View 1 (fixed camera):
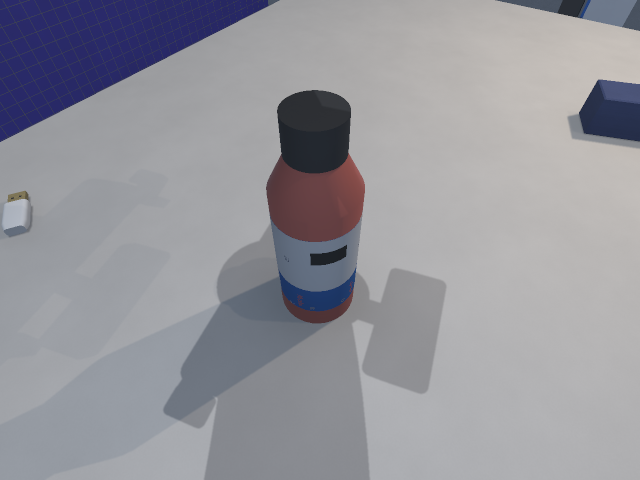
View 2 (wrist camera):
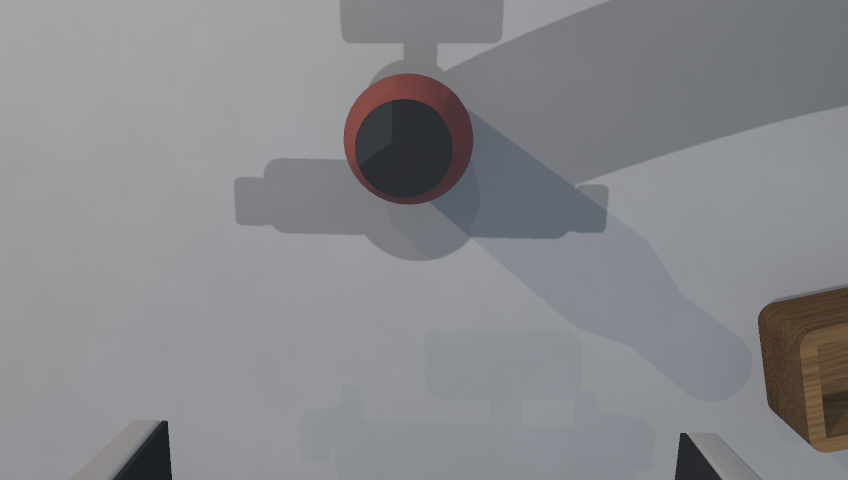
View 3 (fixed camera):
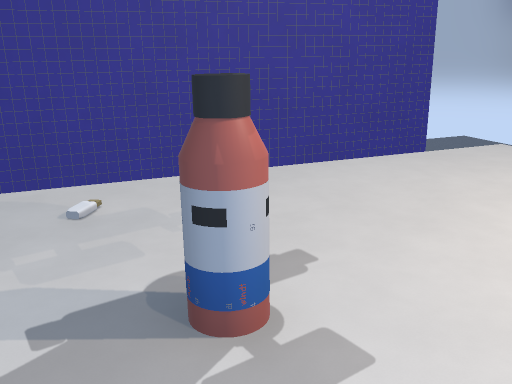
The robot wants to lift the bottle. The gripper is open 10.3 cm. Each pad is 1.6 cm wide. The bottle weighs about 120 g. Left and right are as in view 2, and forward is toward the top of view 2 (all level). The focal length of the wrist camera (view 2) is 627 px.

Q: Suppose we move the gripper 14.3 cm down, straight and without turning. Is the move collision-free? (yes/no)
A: yes
